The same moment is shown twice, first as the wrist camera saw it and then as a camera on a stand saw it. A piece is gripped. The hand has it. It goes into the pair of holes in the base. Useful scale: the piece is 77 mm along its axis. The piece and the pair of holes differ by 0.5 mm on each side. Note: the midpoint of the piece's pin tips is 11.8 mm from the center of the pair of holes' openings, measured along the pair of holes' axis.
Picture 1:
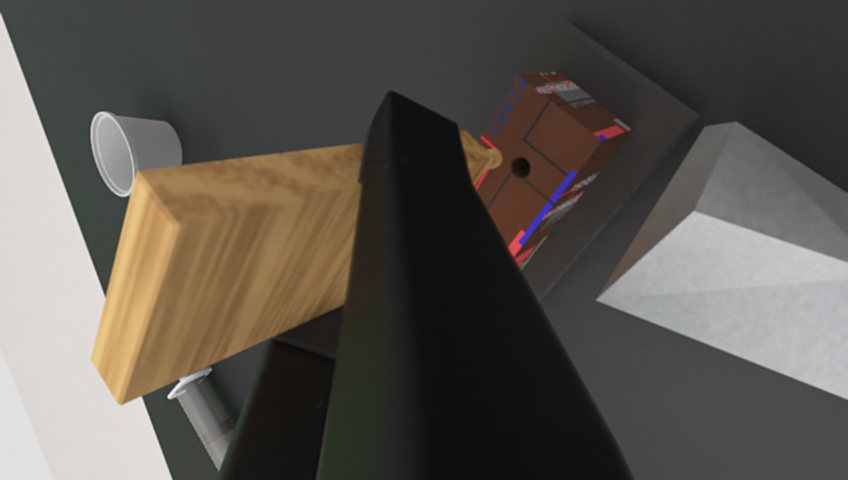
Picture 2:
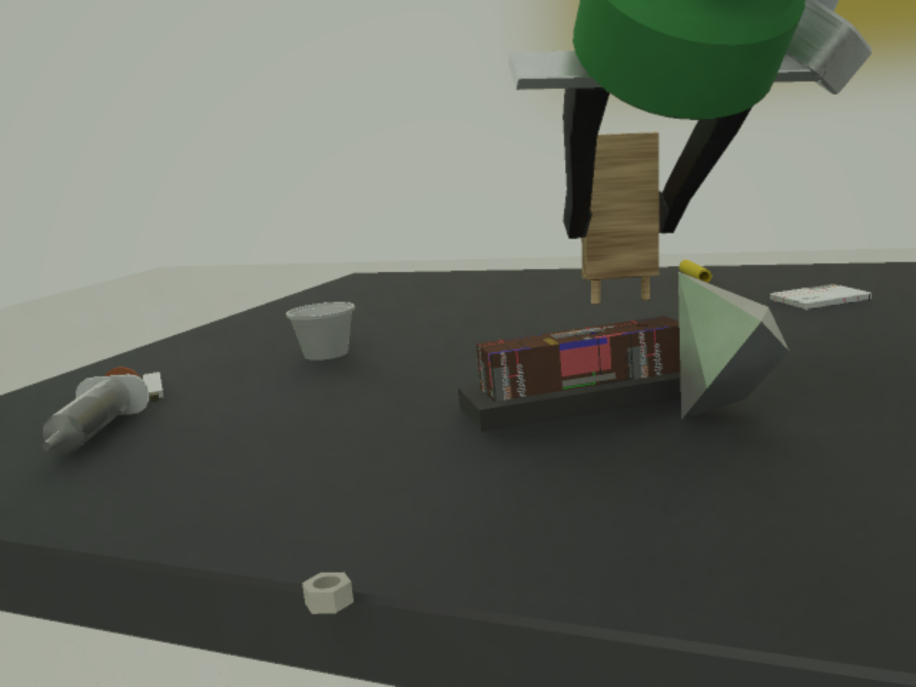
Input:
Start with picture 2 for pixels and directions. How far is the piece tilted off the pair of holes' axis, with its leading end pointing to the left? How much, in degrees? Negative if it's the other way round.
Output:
2.9

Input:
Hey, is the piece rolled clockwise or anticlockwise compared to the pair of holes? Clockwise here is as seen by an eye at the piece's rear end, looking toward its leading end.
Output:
clockwise

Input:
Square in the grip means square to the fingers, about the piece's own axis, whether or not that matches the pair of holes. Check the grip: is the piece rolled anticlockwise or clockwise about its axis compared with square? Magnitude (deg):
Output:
0.5 degrees clockwise

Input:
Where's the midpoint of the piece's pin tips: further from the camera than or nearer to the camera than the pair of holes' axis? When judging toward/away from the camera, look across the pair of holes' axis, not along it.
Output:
further

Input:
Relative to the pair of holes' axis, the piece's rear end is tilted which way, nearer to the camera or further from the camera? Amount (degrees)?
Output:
1.8 degrees further
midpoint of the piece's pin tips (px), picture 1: (465, 198)
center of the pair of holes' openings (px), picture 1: (494, 205)
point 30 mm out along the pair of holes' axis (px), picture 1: (421, 238)
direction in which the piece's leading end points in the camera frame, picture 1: [0.58, -0.22, 0.78]
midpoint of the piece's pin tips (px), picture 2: (620, 302)
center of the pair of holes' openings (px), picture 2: (618, 328)
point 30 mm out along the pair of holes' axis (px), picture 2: (614, 265)
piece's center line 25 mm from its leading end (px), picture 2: (620, 248)
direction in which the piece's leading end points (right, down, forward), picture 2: [0.04, 0.98, 0.20]
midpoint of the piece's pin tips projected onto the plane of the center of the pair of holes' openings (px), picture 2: (622, 326)
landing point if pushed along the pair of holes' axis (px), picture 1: (491, 187)

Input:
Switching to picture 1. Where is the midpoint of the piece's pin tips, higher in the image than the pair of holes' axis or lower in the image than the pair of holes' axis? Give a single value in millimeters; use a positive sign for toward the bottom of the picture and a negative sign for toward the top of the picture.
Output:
-4.3

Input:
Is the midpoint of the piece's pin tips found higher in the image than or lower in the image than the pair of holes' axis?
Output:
higher
